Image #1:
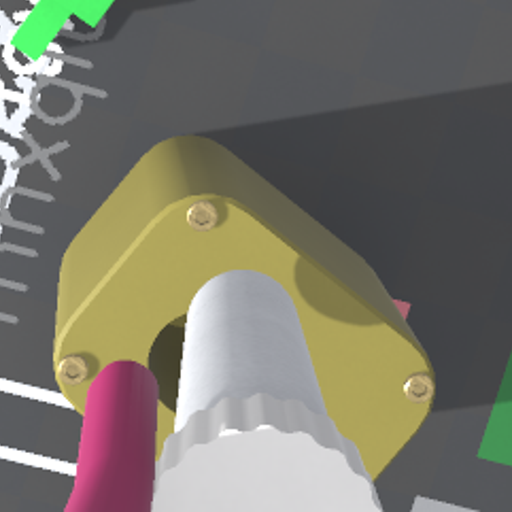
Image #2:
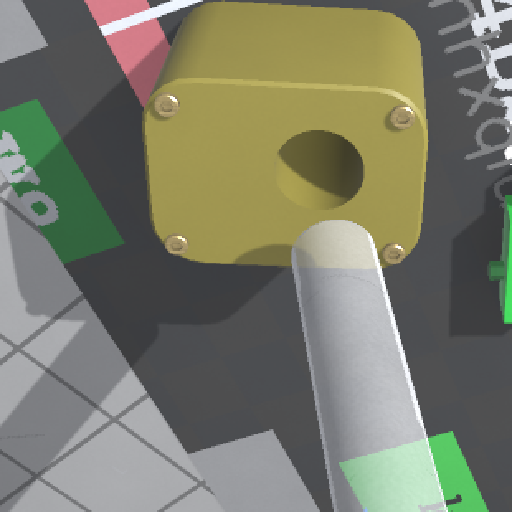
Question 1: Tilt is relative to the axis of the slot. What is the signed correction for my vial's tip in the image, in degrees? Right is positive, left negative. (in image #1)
-3°
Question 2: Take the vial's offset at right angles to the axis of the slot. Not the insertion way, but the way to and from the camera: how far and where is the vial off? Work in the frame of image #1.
10 mm too close to the camera
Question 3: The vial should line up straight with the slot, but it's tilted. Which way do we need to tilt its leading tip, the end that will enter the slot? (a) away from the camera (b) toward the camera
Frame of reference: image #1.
b
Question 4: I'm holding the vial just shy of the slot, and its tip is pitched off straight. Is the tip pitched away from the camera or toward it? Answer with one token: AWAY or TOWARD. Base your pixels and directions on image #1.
AWAY
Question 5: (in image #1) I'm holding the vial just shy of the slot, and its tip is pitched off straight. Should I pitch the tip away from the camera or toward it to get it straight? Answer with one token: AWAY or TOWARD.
TOWARD
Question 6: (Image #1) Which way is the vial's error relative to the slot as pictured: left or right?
Right
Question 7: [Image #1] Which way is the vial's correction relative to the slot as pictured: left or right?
Left
